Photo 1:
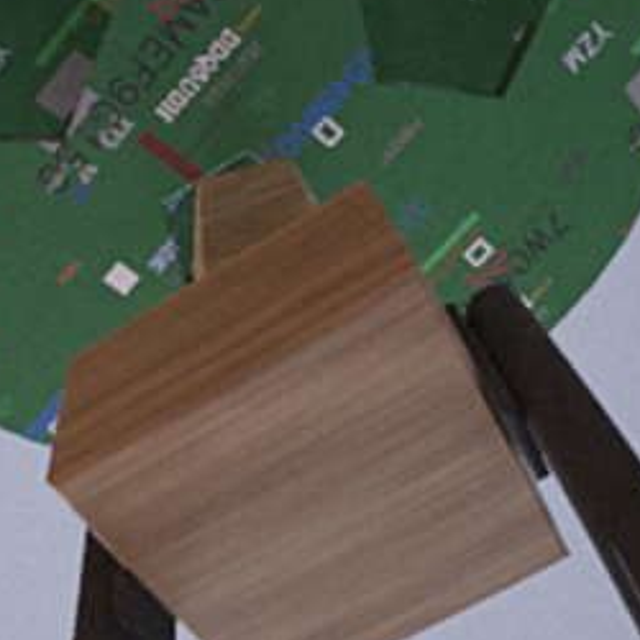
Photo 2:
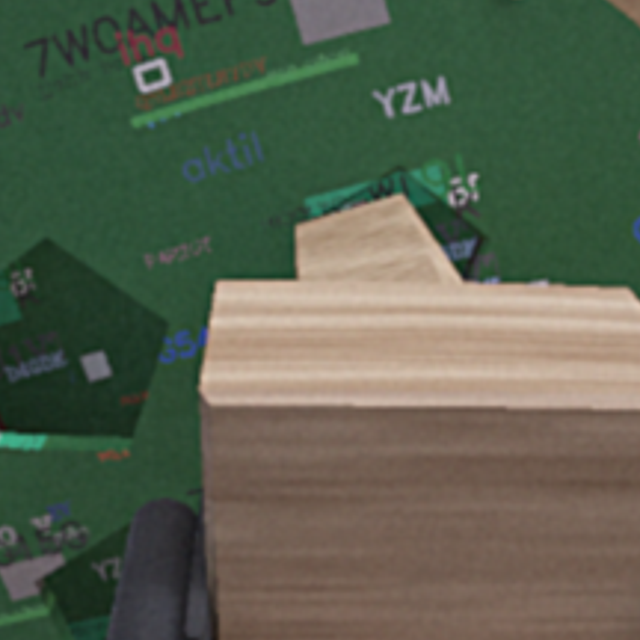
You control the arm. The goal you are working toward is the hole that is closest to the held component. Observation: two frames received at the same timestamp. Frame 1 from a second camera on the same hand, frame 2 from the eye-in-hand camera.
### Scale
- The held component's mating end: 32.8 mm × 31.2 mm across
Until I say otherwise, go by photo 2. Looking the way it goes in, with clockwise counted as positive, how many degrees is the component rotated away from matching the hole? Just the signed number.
+16
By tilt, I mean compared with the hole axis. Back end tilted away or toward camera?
away
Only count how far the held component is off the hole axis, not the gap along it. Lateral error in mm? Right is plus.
-5 mm
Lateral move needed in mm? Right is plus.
5 mm
